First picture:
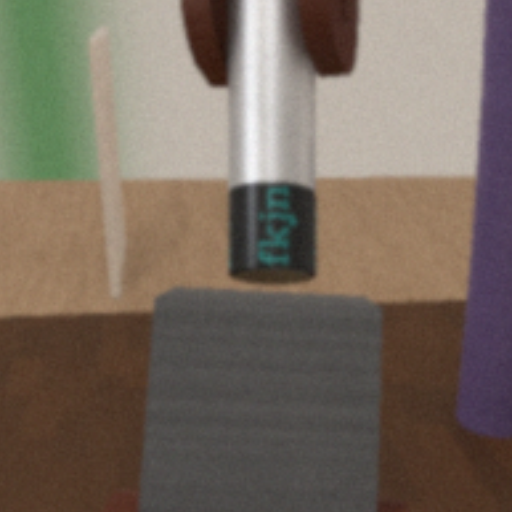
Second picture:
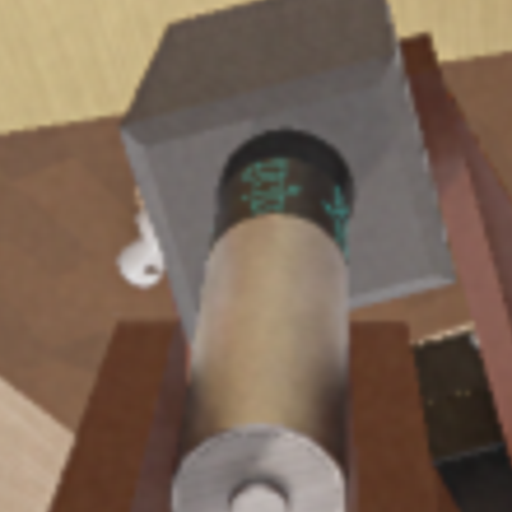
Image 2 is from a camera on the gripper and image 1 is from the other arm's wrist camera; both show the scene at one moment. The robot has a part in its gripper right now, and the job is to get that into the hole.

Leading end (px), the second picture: [281, 215]
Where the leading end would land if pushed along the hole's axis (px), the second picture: [283, 195]
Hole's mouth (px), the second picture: [286, 195]
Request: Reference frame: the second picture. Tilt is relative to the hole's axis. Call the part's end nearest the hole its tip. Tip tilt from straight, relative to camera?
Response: 8° toward the camera.
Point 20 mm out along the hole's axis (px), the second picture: [281, 257]
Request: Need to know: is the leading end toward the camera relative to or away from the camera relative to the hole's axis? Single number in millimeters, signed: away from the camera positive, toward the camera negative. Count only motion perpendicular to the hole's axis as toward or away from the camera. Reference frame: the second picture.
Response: 0.1
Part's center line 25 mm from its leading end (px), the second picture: [272, 336]
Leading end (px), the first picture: [272, 277]
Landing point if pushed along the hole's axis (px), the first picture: [270, 318]
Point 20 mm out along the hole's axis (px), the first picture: [278, 201]
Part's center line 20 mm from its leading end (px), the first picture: [272, 156]
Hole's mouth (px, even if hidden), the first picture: [272, 318]
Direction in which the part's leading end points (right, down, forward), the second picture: [-0.04, -0.41, 0.91]
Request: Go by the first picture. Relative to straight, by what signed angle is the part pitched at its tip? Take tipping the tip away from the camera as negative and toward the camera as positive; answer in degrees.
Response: -8°
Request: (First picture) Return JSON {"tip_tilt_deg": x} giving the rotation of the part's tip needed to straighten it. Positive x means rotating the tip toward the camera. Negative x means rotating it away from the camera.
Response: {"tip_tilt_deg": 8}
